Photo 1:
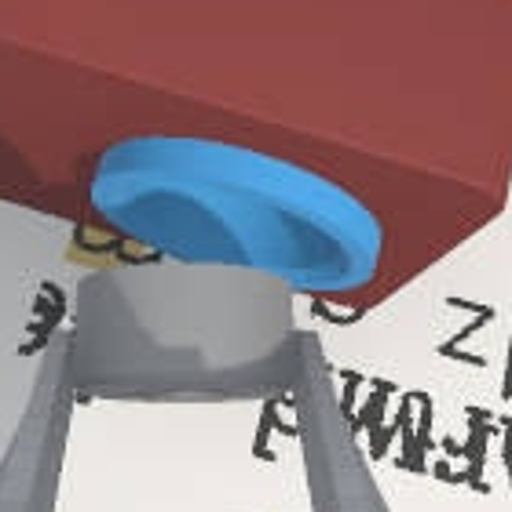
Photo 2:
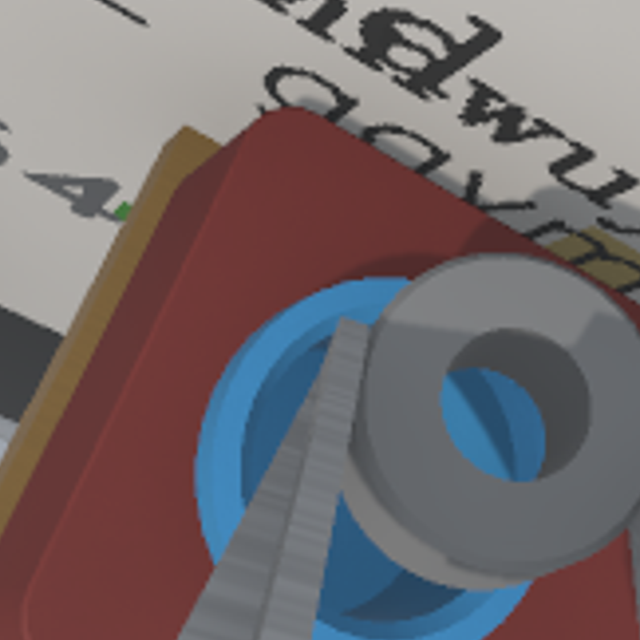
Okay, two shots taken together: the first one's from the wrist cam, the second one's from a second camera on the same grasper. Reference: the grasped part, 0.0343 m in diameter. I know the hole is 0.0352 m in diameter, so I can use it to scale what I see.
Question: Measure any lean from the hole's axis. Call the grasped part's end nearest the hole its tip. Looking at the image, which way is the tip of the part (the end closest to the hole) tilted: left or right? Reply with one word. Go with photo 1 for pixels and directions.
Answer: left
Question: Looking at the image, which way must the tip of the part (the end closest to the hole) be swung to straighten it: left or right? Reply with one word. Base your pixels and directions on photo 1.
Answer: right
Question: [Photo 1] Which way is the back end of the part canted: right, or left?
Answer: It's canted right.
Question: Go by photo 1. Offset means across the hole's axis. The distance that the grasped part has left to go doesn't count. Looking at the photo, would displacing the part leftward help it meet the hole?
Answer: No
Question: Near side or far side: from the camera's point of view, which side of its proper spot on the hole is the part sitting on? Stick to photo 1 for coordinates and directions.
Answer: Far side
